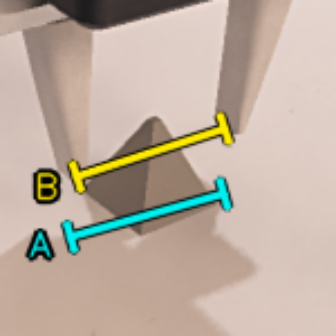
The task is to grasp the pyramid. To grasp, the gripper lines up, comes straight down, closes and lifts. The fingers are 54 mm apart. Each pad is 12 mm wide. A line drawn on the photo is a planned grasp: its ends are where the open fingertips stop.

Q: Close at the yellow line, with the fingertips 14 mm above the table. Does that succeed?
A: Yes
